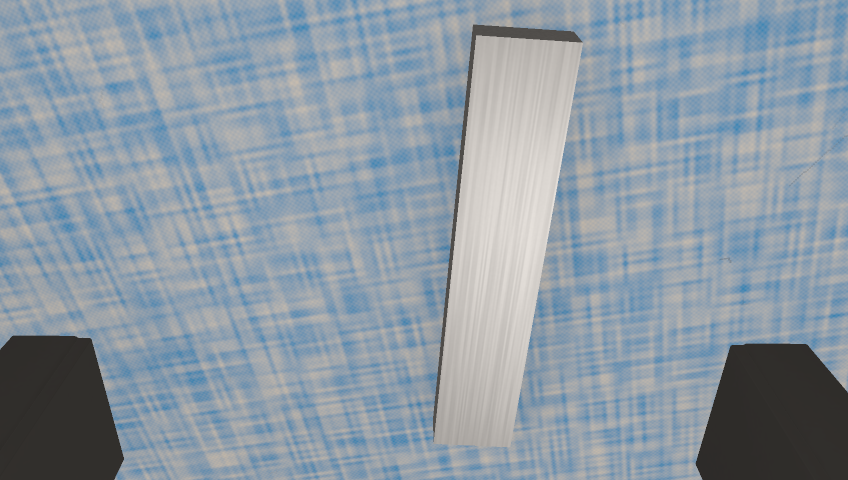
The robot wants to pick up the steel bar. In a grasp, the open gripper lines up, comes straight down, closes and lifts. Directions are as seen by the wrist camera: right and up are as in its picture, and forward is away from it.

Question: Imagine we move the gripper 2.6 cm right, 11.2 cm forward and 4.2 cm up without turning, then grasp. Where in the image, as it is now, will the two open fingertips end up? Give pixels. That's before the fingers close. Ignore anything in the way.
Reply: [365, 172] and [642, 175]

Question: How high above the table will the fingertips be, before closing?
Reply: 0.4 cm

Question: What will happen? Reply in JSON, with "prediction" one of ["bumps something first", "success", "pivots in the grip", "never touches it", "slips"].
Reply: {"prediction": "success"}

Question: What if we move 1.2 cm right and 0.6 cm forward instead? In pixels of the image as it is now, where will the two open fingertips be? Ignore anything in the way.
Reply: [212, 390] and [774, 395]

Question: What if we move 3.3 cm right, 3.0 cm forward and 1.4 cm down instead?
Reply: [370, 440] and [828, 444]

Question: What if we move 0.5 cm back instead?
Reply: [92, 409] and [726, 415]

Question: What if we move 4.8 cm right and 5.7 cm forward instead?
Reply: [446, 340] and [822, 344]

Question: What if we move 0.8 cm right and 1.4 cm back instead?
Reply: [123, 429] and [829, 435]

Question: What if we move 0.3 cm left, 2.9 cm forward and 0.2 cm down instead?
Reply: [164, 377] and [625, 381]
